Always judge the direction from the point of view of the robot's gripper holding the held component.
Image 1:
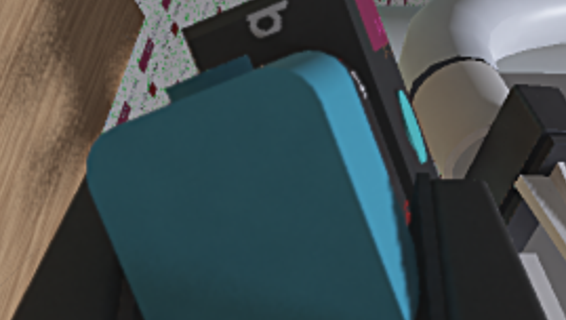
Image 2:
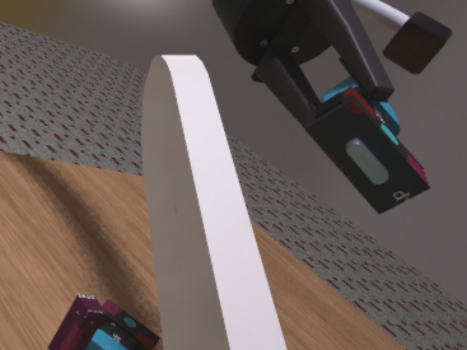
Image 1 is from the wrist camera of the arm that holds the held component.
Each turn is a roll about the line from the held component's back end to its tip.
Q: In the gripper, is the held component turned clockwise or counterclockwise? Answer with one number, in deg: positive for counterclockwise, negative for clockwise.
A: 23.3
